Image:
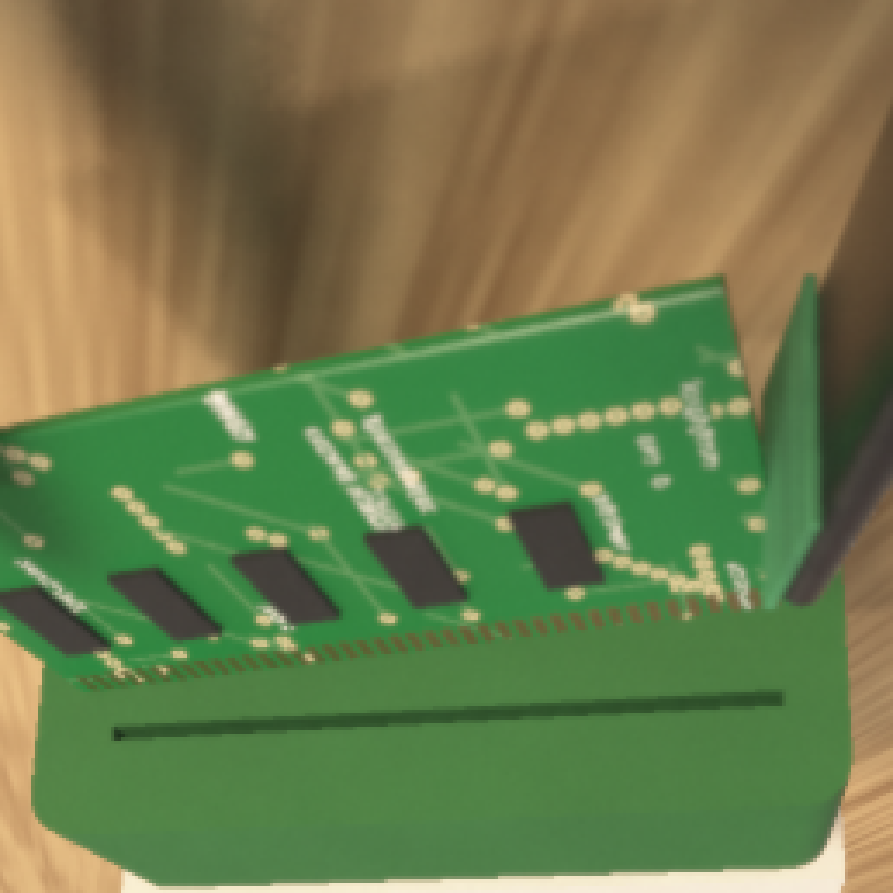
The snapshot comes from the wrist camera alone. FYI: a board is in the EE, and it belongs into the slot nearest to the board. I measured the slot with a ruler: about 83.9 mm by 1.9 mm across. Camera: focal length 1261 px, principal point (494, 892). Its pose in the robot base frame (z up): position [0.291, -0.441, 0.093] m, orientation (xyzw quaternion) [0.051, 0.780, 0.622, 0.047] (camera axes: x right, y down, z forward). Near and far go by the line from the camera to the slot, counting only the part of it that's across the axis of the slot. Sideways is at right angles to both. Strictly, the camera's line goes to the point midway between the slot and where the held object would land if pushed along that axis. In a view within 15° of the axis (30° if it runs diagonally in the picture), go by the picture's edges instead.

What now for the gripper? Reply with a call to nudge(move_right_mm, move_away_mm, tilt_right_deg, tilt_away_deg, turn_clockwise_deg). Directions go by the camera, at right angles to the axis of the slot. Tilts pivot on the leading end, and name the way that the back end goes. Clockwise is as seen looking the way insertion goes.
nudge(-1.3, -1.2, 5, -9, -1)

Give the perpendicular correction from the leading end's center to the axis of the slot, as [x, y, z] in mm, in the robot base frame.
[0.6, 0.0, 1.7]

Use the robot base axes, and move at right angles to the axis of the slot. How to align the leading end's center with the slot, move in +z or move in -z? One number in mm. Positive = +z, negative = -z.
1.7

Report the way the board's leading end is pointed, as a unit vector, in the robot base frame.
[-0.19, 0.98, 0.09]

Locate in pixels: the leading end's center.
(405, 647)

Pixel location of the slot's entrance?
(432, 716)

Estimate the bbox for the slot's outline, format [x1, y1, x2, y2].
[124, 690, 769, 739]

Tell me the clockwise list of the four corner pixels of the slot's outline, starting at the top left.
(125, 725), (769, 690), (769, 706), (124, 739)

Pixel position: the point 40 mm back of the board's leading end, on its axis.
(214, 412)

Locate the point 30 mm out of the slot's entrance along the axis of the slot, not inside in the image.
(367, 609)

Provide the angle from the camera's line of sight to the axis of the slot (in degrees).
24 degrees

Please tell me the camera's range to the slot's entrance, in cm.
15.6 cm

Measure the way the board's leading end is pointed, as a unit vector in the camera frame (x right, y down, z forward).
[0.32, 0.30, 0.90]

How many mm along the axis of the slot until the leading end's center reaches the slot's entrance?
16.8 mm

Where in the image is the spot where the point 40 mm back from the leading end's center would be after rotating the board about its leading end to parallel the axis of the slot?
(285, 441)

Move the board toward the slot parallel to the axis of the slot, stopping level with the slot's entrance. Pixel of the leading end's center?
(437, 703)
